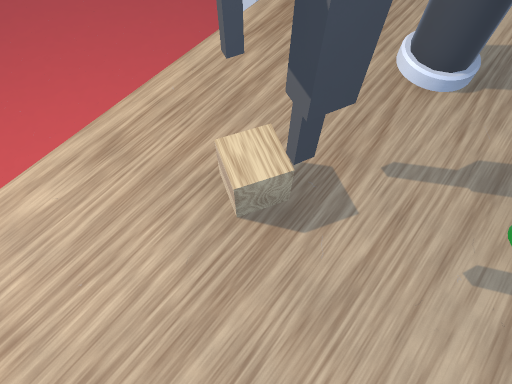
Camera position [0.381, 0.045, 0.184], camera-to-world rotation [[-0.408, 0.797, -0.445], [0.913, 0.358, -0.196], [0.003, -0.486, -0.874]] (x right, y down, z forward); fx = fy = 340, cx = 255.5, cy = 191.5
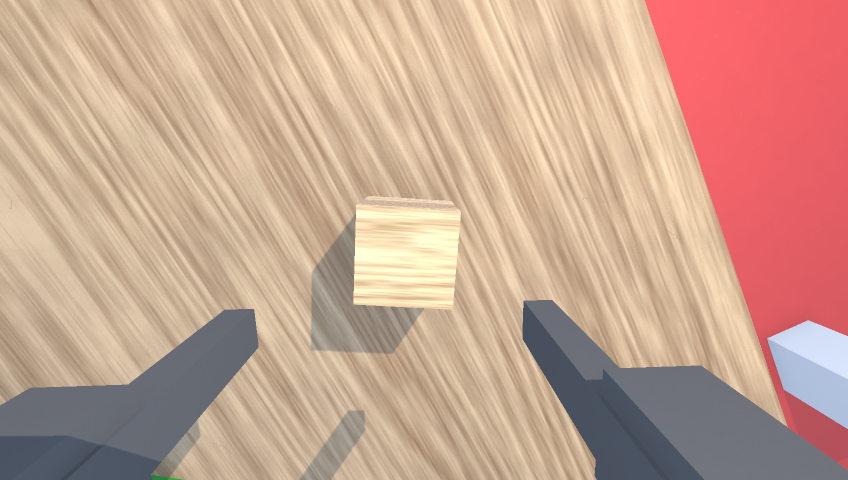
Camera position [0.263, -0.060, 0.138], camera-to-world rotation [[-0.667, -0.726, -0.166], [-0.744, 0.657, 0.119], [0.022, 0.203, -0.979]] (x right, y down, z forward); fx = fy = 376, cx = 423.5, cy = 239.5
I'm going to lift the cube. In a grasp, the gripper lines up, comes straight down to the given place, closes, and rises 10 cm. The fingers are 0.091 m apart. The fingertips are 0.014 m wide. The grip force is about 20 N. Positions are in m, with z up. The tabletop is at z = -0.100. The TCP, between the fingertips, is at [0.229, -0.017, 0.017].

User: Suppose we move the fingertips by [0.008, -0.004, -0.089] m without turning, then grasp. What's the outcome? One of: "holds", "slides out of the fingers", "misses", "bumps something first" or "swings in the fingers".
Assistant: holds

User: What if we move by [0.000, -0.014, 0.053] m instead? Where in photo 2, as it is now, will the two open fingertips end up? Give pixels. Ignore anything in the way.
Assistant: [193, 400] and [649, 385]

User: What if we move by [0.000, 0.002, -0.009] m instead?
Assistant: [261, 321] and [510, 314]
